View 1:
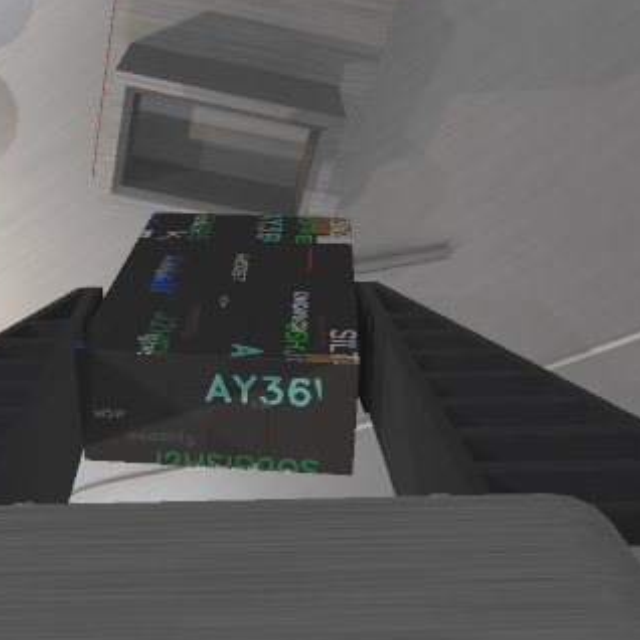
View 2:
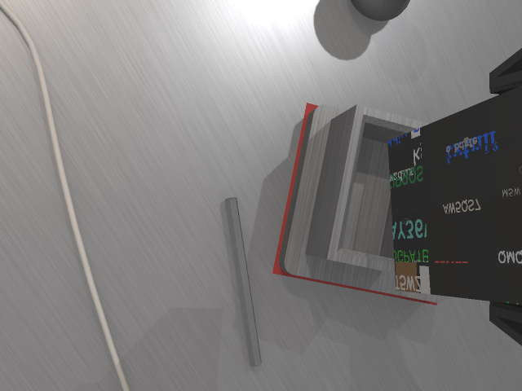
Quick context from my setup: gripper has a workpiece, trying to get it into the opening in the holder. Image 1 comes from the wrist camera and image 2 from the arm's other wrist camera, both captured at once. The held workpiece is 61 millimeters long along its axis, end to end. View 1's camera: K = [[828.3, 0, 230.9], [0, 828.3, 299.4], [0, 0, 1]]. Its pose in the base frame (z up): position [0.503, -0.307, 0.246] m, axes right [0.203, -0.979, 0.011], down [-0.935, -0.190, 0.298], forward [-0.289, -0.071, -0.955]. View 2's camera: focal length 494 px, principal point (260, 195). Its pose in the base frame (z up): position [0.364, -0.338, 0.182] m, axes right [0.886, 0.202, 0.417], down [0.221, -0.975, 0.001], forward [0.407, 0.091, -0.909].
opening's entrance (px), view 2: (387, 191)
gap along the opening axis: 37 mm
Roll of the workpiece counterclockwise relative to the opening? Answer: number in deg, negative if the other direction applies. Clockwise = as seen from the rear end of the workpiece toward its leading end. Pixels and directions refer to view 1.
12
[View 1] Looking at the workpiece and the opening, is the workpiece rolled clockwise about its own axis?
no
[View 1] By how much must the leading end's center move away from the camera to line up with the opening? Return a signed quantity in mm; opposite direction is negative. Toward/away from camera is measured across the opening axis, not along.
-7
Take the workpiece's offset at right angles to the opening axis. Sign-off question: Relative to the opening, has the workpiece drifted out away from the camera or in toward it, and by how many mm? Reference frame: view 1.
Out away from the camera, 7 mm
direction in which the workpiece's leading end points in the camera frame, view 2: [-0.29, 0.12, 0.95]
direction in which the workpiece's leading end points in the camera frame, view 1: [0.11, -0.42, 0.90]
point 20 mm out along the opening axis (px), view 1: (213, 194)
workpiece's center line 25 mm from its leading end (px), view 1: (239, 308)
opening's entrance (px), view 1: (218, 162)
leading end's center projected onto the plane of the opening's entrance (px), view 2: (368, 215)
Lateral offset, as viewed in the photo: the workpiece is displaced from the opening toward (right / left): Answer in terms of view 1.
Right
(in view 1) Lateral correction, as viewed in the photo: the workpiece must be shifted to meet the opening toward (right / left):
Left
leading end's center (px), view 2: (422, 214)
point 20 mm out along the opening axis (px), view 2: (415, 187)
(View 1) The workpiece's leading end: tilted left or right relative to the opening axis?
right
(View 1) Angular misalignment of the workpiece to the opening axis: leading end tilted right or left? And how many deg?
4 deg right
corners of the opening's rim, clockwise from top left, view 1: (133, 94), (321, 134), (296, 224), (119, 188)
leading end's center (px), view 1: (250, 257)
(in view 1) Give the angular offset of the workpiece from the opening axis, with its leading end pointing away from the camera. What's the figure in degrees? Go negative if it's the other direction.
5
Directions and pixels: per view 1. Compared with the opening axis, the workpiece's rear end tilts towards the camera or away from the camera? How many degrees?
5 deg towards
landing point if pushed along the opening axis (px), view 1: (253, 189)
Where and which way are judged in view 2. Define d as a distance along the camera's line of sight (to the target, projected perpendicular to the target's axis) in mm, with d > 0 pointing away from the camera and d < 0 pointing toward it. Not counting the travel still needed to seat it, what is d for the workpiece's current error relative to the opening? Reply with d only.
-8
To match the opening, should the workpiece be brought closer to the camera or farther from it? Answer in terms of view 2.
Farther
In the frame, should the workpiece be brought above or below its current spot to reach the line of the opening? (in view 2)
Above
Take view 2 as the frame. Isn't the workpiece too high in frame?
No
